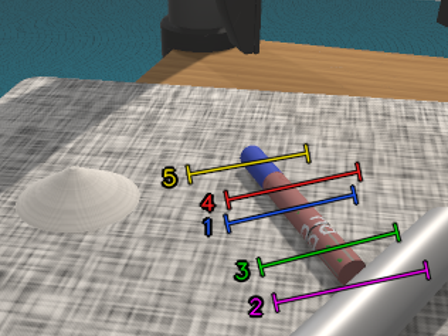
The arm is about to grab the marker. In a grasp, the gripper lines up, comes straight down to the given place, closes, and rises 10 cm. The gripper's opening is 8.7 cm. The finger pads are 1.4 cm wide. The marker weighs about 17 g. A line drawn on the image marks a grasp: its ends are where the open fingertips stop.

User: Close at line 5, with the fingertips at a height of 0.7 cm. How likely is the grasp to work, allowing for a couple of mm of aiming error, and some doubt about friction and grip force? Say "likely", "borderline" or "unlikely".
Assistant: likely
